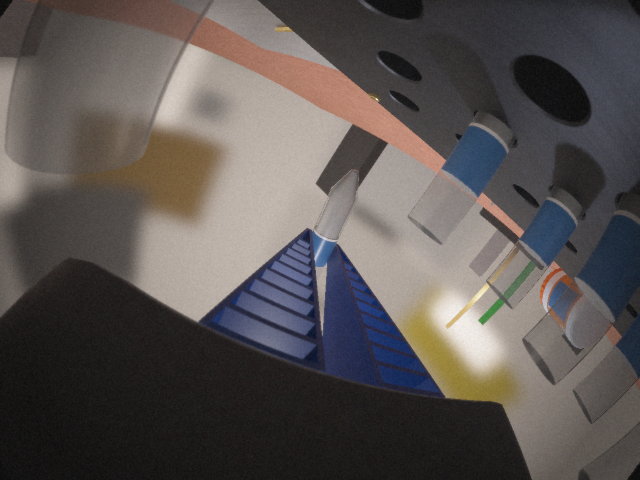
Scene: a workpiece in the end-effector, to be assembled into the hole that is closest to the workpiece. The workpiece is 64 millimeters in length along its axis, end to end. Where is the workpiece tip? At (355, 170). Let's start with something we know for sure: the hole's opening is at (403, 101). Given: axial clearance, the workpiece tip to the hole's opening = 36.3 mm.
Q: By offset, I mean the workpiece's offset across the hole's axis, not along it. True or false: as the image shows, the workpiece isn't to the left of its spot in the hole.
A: False
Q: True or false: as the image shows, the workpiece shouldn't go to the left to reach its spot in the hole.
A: True
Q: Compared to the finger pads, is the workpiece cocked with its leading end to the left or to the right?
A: Left
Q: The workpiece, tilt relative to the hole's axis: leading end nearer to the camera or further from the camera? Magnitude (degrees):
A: 2° nearer
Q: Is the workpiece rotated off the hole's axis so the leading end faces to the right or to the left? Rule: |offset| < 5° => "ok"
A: Left
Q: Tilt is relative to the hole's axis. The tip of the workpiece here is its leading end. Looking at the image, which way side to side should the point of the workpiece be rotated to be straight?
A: Right
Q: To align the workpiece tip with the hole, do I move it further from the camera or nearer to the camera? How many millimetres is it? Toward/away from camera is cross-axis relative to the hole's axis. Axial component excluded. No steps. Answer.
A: 4.4 mm nearer
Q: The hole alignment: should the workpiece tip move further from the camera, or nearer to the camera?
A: Nearer
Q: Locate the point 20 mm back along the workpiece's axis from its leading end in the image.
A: (337, 210)
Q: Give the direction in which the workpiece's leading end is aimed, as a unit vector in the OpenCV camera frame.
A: [0.38, -0.82, -0.43]
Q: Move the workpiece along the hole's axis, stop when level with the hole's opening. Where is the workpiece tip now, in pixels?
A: (400, 102)
